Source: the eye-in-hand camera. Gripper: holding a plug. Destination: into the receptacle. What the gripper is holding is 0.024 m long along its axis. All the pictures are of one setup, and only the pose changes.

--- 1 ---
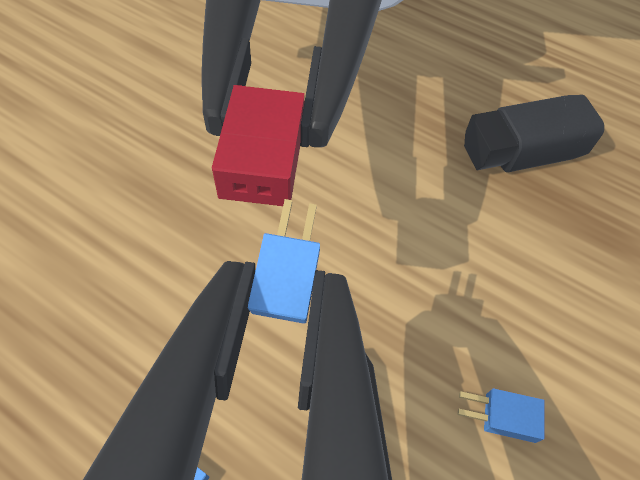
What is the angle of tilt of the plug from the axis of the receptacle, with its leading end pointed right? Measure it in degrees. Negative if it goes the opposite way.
2
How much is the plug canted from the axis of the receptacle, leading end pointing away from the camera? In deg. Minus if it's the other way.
-14
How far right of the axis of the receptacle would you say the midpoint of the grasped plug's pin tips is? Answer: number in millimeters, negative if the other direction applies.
10.3
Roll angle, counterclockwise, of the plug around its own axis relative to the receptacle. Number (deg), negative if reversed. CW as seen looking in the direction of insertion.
0
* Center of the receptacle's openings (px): [252, 189]
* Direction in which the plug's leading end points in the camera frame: [0.18, -0.94, 0.29]

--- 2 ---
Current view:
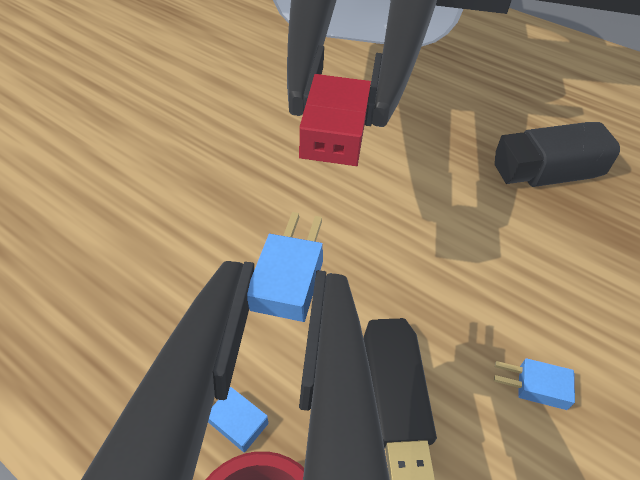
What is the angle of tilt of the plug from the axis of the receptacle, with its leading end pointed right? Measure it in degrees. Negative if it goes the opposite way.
5
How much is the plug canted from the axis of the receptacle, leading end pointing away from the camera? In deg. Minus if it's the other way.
-1
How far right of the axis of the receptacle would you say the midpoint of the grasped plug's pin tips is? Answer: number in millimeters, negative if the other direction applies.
-1.4
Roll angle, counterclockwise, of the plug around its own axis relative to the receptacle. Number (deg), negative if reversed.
4
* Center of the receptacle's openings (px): [329, 148]
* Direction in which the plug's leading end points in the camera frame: [0.24, -0.76, 0.61]

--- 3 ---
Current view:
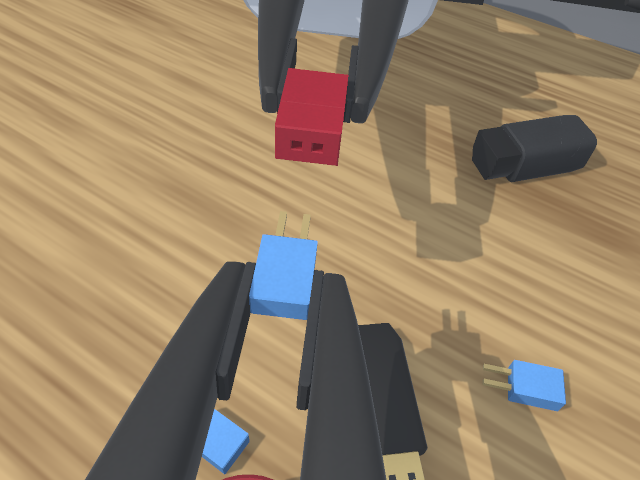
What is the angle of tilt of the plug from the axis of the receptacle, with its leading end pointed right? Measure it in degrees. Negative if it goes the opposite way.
0
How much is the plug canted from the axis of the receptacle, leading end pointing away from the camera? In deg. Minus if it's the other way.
0
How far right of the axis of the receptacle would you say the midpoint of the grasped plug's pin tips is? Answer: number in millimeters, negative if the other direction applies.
0.0
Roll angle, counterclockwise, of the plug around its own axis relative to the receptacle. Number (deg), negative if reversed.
0
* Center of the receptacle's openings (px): [307, 147]
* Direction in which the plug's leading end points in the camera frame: [0.10, -0.78, 0.62]

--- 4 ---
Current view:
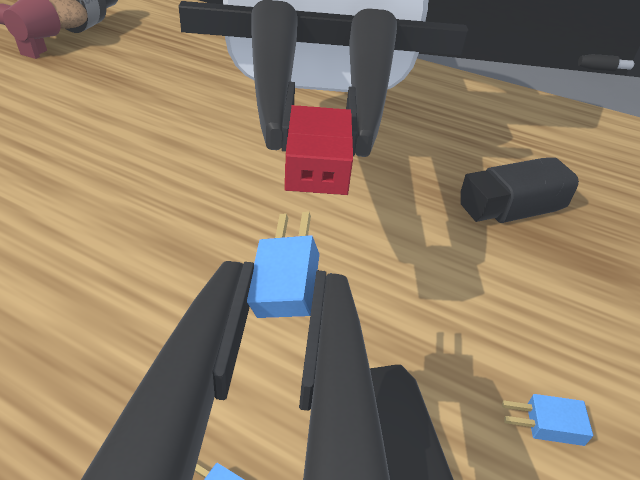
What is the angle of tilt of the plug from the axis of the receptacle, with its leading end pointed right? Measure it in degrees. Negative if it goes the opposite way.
4
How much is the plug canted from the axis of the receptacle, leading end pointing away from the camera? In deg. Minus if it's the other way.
-9
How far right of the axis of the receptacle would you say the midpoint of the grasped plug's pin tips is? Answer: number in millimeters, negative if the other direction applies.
-4.5
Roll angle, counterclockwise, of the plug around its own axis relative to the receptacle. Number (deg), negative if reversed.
17
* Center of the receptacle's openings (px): [317, 176]
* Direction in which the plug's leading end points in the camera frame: [0.10, -0.78, 0.62]

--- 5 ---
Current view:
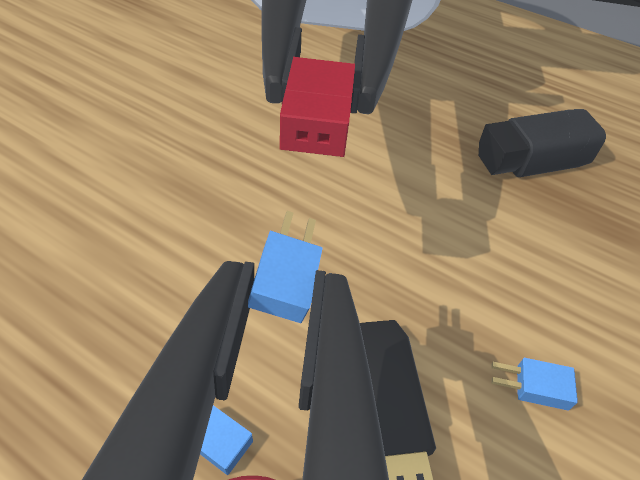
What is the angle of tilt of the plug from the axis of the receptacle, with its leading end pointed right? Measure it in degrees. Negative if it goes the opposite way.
4
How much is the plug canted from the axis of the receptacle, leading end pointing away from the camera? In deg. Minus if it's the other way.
2
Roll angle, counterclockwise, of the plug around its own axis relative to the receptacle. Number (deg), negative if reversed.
-13
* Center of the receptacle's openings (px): [313, 137]
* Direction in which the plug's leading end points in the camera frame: [0.16, -0.75, 0.65]

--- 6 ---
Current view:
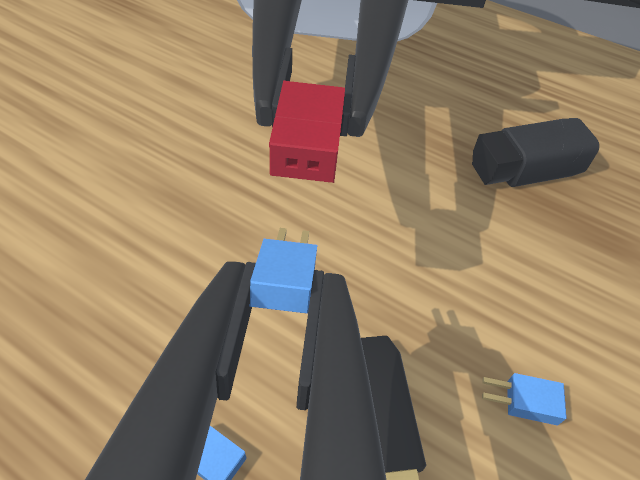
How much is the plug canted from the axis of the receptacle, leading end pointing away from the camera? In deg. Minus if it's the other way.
20
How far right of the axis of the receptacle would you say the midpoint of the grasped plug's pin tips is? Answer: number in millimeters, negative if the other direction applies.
0.7
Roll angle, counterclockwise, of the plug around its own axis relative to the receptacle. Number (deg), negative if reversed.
0
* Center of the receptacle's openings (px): [302, 164]
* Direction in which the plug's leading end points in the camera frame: [0.07, -0.53, 0.85]

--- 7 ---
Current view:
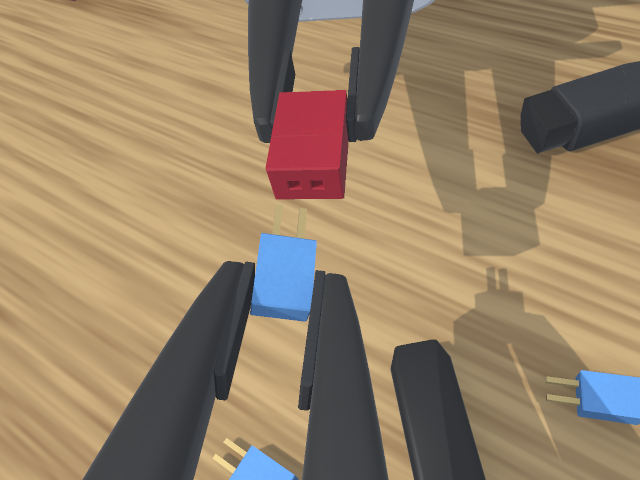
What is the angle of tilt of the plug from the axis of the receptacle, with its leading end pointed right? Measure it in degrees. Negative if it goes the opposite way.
-2
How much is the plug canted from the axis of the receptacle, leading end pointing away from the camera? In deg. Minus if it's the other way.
-3
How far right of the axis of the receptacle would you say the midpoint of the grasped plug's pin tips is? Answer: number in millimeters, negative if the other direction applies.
-2.4
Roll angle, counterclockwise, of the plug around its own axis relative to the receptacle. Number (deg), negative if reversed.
-17
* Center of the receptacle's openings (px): [305, 185]
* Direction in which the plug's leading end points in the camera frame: [0.06, -0.87, 0.49]
